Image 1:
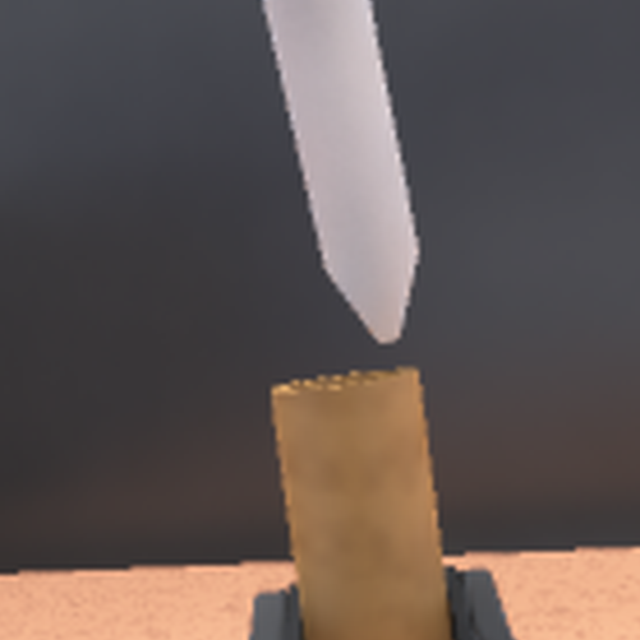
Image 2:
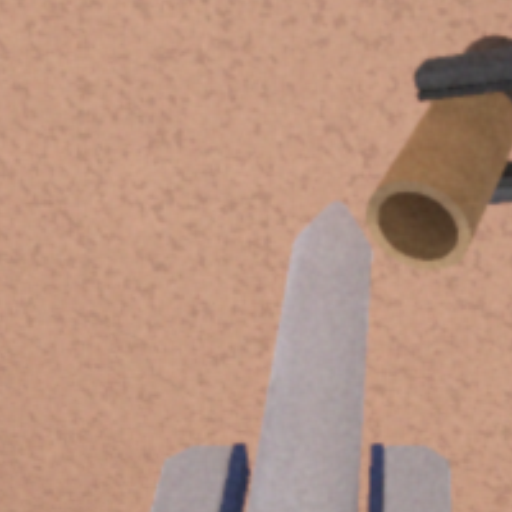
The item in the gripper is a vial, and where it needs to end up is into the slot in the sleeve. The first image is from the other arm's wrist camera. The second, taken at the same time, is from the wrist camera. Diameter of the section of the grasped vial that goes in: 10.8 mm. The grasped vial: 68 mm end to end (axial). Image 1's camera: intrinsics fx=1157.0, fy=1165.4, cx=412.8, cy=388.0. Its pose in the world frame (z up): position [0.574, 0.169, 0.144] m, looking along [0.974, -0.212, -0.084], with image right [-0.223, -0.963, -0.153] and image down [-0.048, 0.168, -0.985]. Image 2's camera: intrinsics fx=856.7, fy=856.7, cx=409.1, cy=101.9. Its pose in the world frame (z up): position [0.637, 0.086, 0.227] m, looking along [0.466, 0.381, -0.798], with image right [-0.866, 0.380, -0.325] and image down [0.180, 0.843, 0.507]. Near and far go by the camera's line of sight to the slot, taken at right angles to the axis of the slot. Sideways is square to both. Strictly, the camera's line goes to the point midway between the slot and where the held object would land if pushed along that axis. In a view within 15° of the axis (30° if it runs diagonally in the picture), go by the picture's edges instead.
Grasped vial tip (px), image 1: [388, 337]
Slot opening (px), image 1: [344, 380]
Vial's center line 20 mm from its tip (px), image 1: [353, 171]
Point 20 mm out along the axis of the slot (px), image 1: [319, 194]
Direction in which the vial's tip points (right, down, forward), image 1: [0.19, 0.90, 0.40]
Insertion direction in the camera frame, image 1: [0.13, 0.99, 0.08]
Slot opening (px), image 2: [417, 226]
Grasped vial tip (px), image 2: [337, 208]
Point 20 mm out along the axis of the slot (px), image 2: [366, 321]
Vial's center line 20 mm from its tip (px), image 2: [326, 308]
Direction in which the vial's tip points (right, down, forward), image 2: [0.00, -0.52, 0.85]
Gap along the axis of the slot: 4 mm
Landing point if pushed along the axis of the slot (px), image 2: [347, 194]
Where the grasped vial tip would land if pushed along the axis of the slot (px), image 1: [392, 367]
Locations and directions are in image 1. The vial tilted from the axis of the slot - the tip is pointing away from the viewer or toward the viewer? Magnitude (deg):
19 deg away
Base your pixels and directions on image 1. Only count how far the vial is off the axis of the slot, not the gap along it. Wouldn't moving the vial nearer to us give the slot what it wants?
Yes
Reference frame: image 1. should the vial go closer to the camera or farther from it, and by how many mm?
closer to the camera, 10 mm
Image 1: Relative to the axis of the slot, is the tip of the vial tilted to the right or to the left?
Right
